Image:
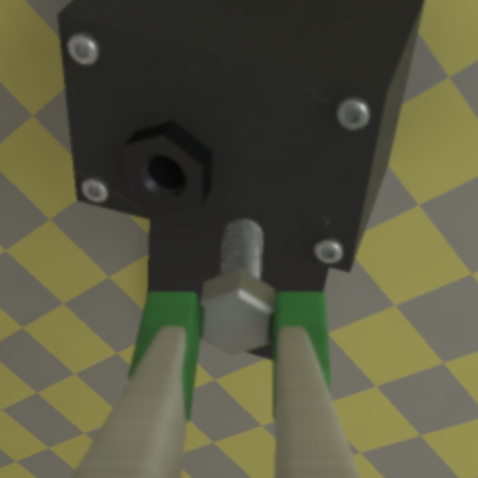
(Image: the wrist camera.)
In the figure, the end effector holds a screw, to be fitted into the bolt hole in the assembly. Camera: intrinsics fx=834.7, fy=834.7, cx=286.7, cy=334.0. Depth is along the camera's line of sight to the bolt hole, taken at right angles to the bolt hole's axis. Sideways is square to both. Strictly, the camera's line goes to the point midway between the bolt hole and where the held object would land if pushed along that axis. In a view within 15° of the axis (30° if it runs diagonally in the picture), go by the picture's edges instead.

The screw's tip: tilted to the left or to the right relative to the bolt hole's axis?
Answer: left
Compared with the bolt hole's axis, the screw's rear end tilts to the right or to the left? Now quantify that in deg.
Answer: right, 10 deg
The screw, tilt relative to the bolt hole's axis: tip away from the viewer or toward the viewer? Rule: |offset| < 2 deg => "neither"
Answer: away
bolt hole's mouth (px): [163, 176]
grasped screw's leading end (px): [243, 235]
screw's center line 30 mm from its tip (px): [235, 325]
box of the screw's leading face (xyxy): [223, 218, 262, 251]
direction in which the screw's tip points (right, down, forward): [0.00, -0.61, 0.79]
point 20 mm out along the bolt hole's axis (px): [124, 233]
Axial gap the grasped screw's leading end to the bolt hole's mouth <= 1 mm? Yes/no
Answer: no
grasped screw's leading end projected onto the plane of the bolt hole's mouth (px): [258, 205]
